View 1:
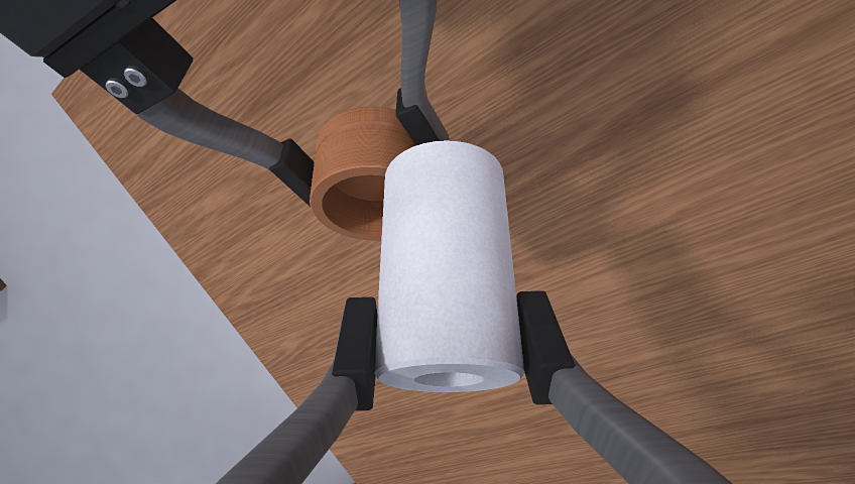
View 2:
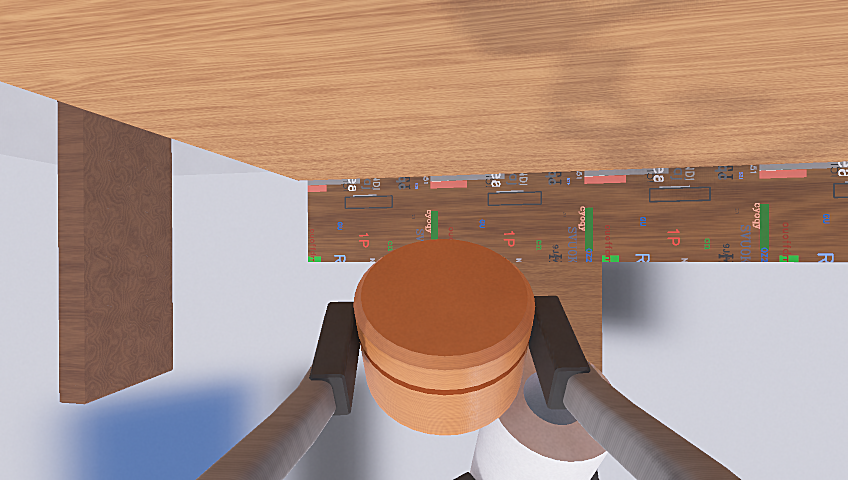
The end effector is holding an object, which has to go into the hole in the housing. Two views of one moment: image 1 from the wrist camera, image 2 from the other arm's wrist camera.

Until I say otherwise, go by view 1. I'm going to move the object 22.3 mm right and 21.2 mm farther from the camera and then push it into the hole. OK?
Not yet. That move goes the wrong way. Tilt the object's rear end 3 degrees closer to the camera, pivoting on its tip. Shift the object 22.3 mm left and 21.2 mm farther from the camera. Then slide it straight in.
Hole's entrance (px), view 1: [373, 208]
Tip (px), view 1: [443, 181]
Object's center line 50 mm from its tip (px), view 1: [448, 349]
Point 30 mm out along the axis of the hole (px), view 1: [371, 287]
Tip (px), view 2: [554, 396]
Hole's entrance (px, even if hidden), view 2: [442, 361]
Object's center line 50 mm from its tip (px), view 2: [521, 475]
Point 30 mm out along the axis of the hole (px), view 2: [442, 419]
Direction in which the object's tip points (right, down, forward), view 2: [0.02, -0.77, -0.64]
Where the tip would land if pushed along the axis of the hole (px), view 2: [557, 383]
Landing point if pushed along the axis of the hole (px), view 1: [442, 166]
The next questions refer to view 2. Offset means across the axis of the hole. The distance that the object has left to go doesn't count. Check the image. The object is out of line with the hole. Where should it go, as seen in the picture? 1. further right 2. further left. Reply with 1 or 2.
2
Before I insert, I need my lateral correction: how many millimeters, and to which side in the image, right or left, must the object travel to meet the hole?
30.8 mm, left
